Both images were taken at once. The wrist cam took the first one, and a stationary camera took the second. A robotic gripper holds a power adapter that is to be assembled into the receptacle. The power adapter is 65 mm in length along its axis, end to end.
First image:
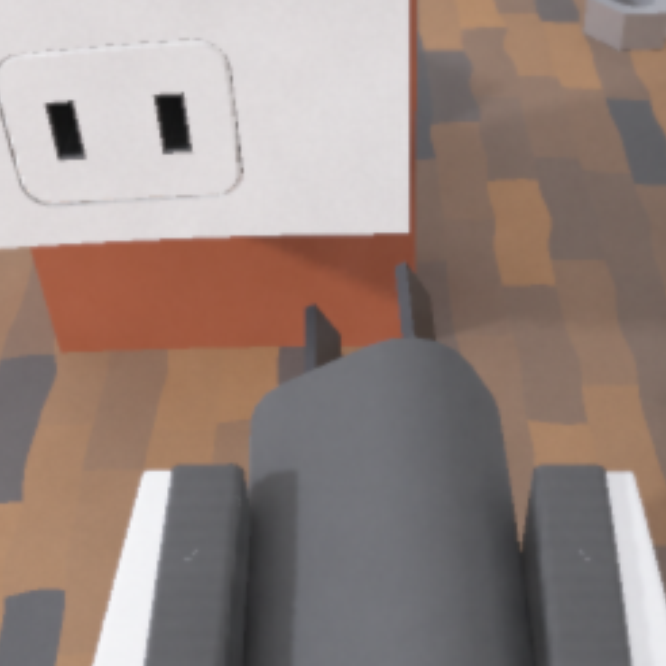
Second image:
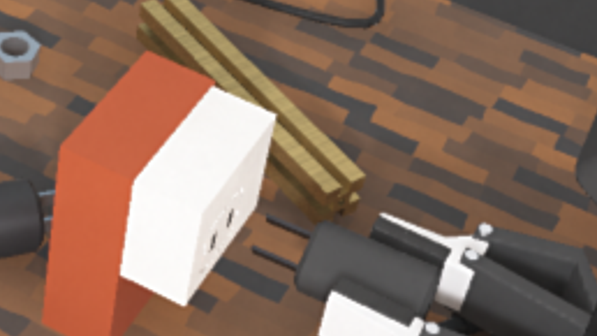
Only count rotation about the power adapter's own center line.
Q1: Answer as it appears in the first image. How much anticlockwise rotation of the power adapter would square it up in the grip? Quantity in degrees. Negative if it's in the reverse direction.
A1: -28.6
